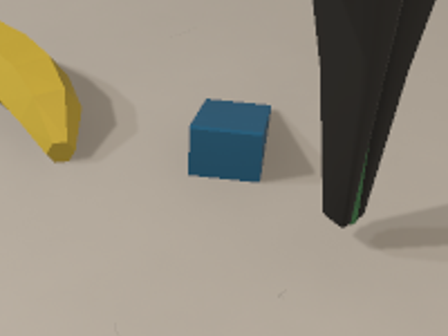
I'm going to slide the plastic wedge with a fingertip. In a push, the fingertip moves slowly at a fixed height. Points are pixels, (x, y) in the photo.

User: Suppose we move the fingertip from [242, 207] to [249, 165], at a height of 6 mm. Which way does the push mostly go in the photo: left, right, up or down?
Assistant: up

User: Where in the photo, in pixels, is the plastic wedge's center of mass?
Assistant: [230, 135]

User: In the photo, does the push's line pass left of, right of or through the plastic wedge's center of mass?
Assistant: Right of it

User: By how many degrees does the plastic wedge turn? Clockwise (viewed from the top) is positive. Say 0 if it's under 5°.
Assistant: -15
